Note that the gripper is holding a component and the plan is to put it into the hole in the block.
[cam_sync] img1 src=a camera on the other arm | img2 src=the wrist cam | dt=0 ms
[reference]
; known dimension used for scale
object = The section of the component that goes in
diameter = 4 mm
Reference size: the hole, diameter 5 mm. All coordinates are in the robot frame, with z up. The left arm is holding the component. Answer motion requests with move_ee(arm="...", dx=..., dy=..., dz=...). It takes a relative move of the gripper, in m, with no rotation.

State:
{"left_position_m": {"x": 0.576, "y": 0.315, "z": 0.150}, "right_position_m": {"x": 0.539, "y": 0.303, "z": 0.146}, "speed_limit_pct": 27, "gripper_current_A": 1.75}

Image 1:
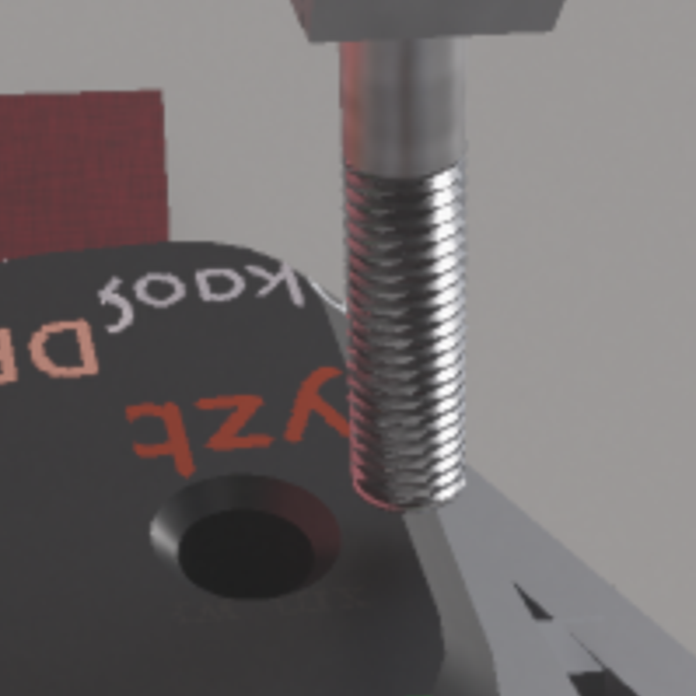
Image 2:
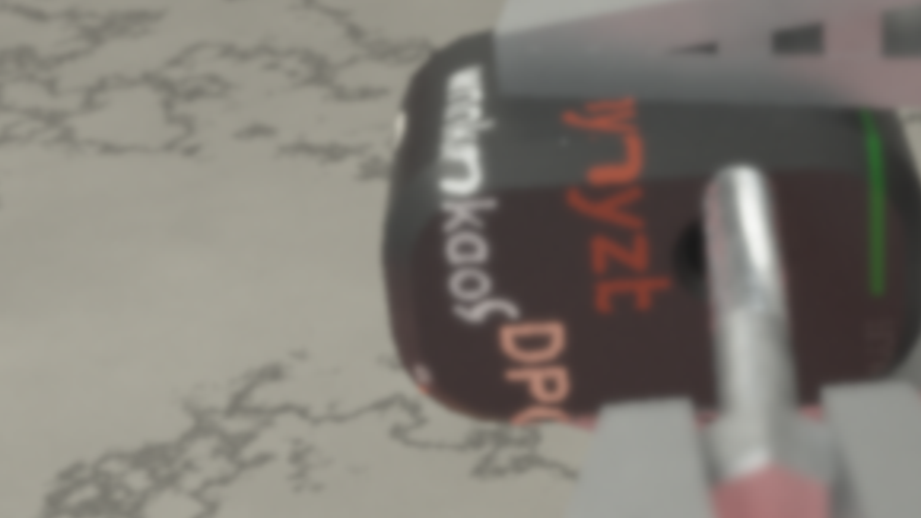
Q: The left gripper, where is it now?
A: {"x": 0.576, "y": 0.315, "z": 0.150}
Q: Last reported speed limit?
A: 27%
